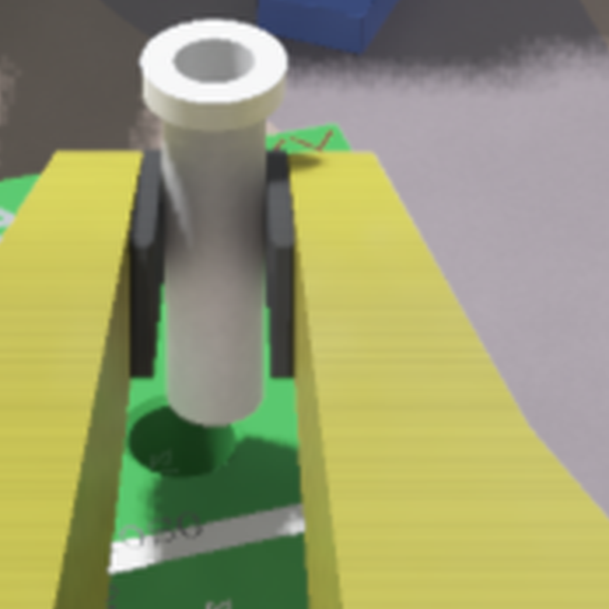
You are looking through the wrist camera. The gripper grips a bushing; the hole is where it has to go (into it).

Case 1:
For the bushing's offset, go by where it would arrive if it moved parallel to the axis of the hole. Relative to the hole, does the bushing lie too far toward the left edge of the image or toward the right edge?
It lies too far toward the right edge.
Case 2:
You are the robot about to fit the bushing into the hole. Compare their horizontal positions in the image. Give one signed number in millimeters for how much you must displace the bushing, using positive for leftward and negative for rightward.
+2.2 mm
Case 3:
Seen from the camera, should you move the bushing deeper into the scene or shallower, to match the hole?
Deeper
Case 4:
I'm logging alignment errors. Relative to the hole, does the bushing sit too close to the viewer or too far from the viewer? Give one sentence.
It sits too close to the viewer.
